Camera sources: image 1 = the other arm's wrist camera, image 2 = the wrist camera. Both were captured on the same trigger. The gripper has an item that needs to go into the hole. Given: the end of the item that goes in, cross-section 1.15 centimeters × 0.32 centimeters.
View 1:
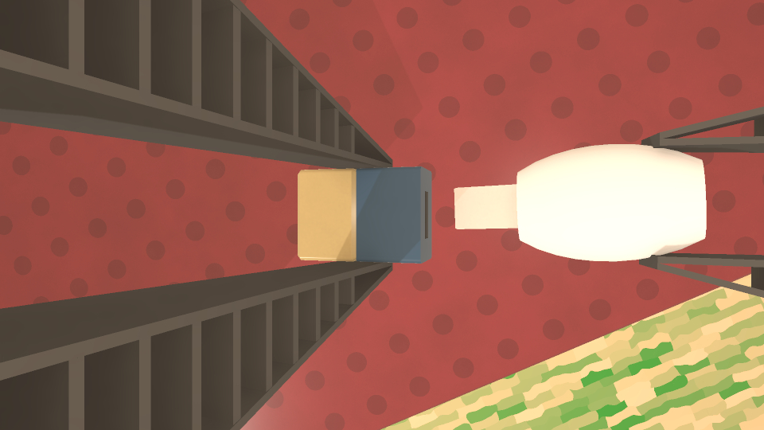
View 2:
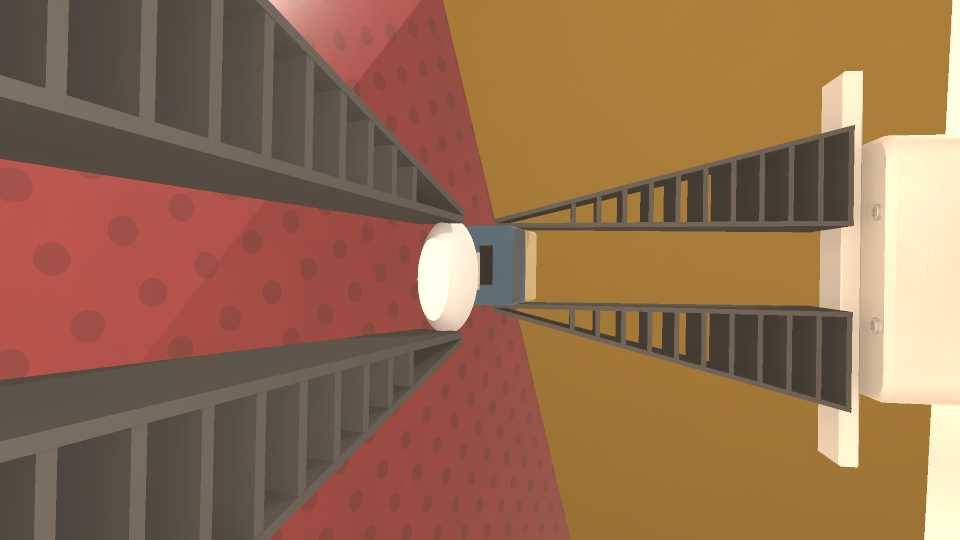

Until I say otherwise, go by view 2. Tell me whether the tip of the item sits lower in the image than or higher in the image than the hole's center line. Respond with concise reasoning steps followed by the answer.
Leading end at (474, 270), hole at (485, 265)
Gap along the axis ≈ 8.3 mm
Pushed straight in, it lands at (483, 270)
Its miss has a component of 5.4 px toward the bottom of the picture
Scale that way ≈ 3.04 px/mm
Offset = 5.4 / 3.04 = 1.8 mm
Answer: Lower

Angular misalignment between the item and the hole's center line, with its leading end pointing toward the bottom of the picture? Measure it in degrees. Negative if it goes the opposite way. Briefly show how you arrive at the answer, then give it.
Leading end at (474, 270)
50 mm back along its center line: (440, 277)
If it were straight, that would be at (405, 270)
The difference has a component of 6.5 px toward the bottom of the picture
At about 4.3 px/mm, that's 6.5 / 4.3 = 1.5 mm
Its tail end leans asin(1.5 / 50) = 2° that way, so its leading end points toward the top of the picture
Answer: -2

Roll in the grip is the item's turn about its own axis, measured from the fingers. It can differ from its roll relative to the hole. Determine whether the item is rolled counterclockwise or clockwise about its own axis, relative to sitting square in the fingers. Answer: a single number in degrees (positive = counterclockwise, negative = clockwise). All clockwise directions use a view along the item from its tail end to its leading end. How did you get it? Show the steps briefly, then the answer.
Across its leading end, its midline runs from (474, 288) to (475, 253)
Square in the fingers, that would run from (474, 288) to (475, 253)
So it's rolled about 0°
Answer: 0

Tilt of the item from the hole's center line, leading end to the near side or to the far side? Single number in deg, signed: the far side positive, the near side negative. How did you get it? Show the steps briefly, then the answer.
Leading end at (474, 270)
50 mm back along its center line: (440, 277)
If it were straight, that would be at (405, 270)
The difference has a component of 34.2 px to the near side
At about 3.94 px/mm, that's 34.2 / 3.94 = 8.7 mm
Its tail end leans asin(8.7 / 50) = 10° that way, so its leading end points to the far side
Answer: 10
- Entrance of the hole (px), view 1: (426, 214)
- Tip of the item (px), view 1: (456, 208)
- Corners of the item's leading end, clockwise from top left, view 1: (454, 188), (457, 189), (458, 227), (455, 228)
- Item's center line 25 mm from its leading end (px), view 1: (550, 205)
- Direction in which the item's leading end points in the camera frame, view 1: [-0.90, 0.03, 0.43]
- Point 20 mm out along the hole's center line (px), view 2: (464, 264)
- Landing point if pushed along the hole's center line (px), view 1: (427, 208)
